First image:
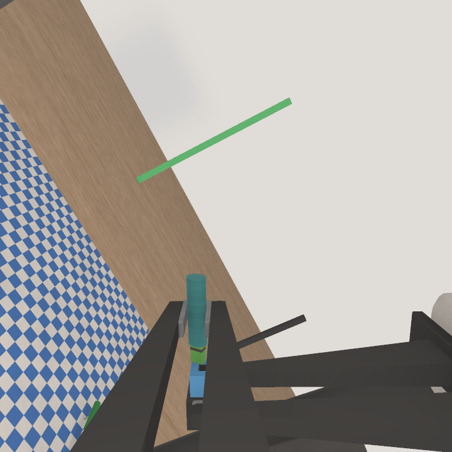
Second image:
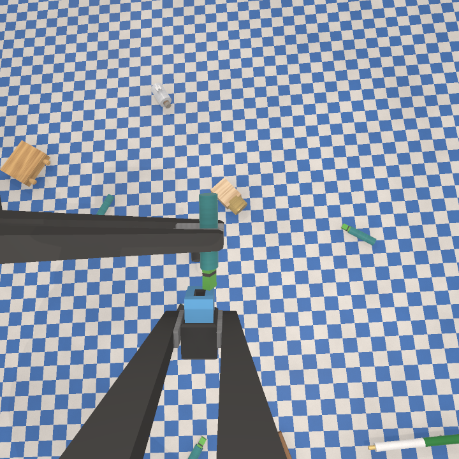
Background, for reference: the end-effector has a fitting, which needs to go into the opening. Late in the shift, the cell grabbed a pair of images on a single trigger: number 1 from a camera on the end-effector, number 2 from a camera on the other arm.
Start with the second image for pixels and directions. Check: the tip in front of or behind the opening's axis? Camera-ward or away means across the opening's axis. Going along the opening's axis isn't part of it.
behind
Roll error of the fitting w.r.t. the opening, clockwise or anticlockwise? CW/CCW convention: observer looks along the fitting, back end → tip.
clockwise
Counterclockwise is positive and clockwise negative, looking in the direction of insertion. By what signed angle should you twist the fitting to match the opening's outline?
+28°
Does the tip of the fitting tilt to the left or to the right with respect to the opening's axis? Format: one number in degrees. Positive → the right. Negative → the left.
0
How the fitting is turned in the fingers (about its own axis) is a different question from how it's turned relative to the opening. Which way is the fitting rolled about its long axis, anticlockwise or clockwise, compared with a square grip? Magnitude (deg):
28° clockwise
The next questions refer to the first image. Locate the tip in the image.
(198, 361)
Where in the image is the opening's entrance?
(206, 367)
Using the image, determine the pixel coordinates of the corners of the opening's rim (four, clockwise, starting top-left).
(199, 364), (214, 364), (213, 370), (198, 370)
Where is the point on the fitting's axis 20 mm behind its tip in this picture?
(197, 316)
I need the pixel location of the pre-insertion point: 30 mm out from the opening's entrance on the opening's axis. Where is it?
(204, 297)
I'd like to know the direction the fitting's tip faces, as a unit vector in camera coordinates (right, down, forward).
[0.01, 0.98, 0.22]
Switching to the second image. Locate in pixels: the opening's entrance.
(199, 292)
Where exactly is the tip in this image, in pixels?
(209, 287)
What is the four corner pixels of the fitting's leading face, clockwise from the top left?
(202, 289), (209, 284), (216, 286), (209, 290)
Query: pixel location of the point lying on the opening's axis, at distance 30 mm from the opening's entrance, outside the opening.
(198, 214)
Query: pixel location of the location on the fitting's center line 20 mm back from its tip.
(209, 237)
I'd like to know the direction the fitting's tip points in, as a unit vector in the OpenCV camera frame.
[0.00, 0.97, 0.23]
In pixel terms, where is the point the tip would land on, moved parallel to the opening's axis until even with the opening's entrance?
(209, 288)
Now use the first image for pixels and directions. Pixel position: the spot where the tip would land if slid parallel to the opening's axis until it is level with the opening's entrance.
(198, 362)
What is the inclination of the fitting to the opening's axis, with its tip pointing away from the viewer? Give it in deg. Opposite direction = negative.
0
